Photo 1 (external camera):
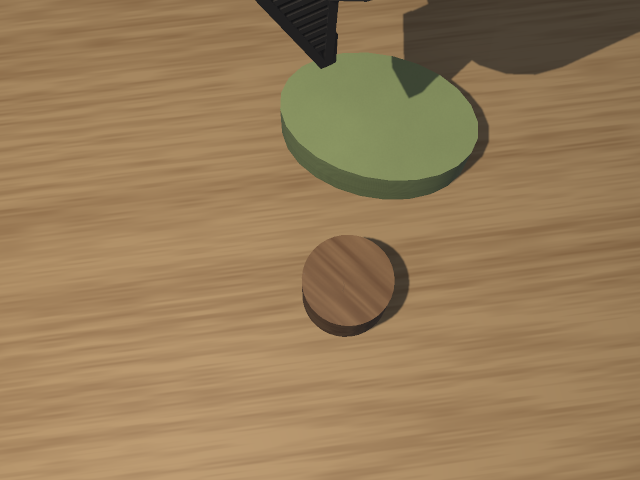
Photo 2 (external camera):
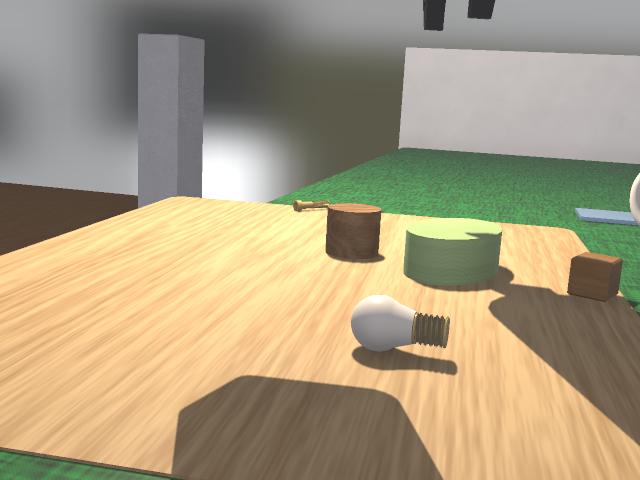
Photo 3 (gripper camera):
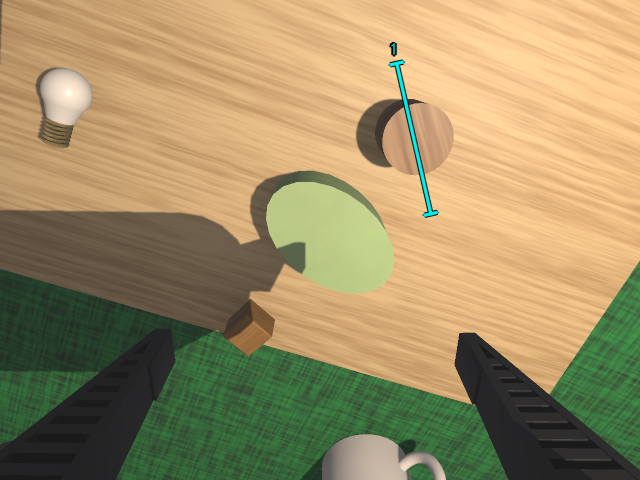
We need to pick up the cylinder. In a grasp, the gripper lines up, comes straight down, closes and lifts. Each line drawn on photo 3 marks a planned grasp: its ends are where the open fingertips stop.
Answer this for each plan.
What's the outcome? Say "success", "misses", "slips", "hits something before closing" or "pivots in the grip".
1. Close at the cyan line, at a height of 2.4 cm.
success
